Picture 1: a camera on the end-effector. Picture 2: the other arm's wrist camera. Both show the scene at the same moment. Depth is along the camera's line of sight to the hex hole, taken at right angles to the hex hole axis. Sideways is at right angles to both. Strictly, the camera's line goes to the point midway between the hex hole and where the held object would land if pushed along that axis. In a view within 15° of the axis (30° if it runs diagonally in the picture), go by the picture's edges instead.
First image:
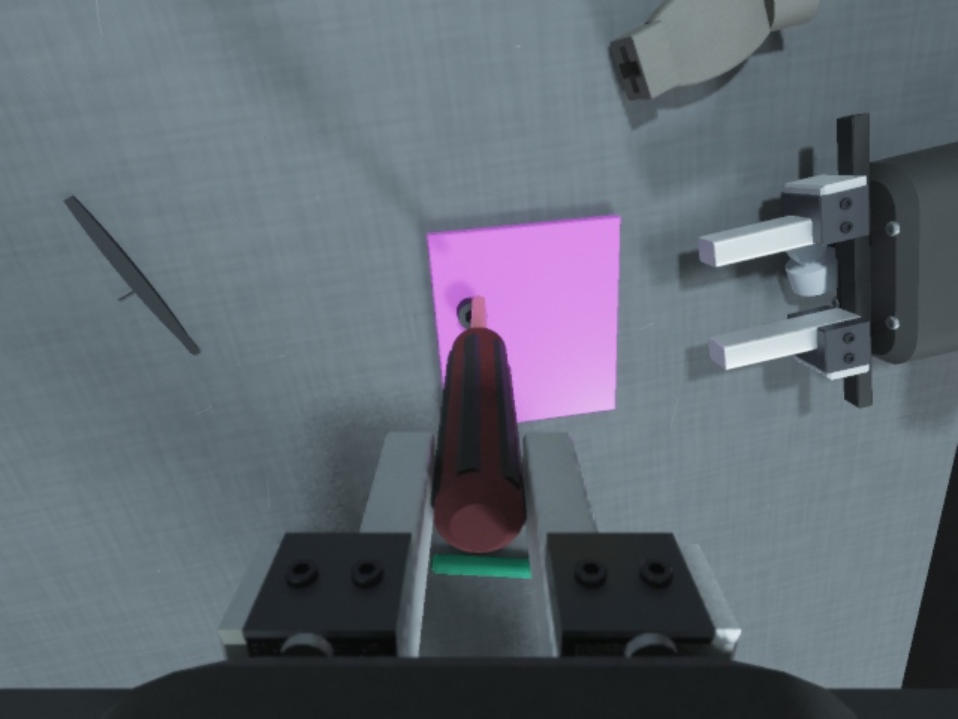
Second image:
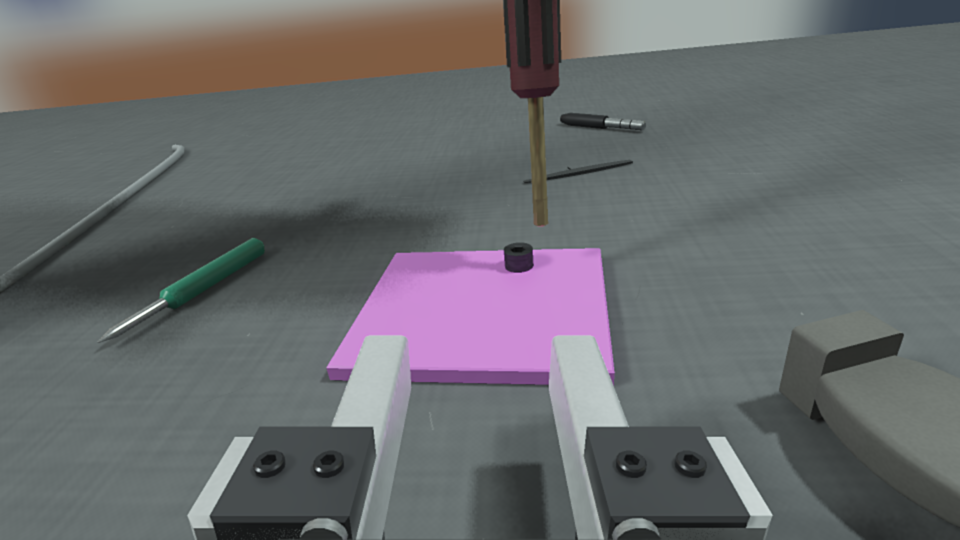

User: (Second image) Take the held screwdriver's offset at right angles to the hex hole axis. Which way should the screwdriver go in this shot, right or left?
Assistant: It should go left.
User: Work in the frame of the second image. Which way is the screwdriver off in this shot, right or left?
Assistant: It's off to the right.
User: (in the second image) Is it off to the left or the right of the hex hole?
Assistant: right
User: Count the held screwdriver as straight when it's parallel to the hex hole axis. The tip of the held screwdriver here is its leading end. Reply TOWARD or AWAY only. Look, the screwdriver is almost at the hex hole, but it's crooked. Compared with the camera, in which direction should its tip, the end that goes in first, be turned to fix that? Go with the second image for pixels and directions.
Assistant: AWAY
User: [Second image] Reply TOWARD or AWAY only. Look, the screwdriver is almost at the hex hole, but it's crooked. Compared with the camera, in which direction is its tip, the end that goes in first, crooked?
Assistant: TOWARD
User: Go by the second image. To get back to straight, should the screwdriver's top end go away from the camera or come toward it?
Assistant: Toward
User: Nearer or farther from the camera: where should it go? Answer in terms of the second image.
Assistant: farther
